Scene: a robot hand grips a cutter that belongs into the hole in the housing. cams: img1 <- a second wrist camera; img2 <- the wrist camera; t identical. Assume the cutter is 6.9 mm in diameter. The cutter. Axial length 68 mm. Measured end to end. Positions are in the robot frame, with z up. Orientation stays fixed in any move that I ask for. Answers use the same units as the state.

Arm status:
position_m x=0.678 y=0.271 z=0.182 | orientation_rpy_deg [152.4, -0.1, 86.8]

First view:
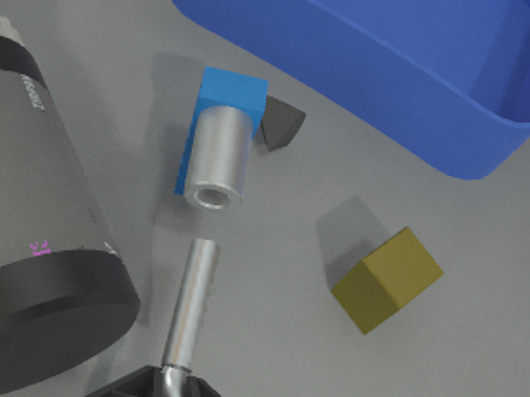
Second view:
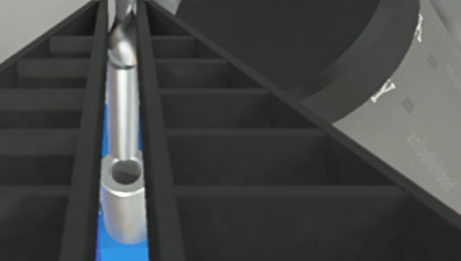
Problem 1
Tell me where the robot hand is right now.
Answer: x=0.678 y=0.271 z=0.182
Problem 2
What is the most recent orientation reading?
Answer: [152.4, -0.1, 86.8]
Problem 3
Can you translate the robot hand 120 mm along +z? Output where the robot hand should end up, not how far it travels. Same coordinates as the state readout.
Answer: x=0.678 y=0.271 z=0.302
